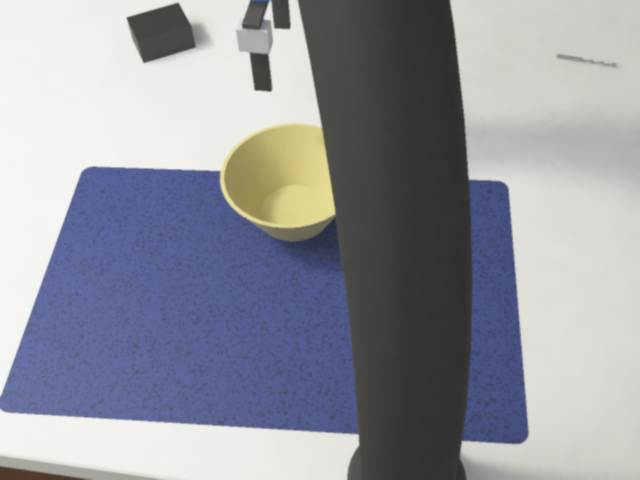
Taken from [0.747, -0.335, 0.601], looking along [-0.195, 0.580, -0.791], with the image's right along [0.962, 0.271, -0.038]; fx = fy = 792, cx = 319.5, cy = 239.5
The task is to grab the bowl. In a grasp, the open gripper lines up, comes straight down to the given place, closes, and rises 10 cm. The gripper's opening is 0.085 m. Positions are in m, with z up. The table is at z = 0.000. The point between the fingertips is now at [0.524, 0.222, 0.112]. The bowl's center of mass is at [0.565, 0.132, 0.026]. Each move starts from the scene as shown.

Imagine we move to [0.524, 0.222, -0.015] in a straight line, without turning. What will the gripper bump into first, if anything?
The bowl

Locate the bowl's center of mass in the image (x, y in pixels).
[292, 195]

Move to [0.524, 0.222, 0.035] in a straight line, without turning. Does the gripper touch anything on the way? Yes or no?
Yes

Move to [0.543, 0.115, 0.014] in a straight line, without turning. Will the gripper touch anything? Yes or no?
Yes
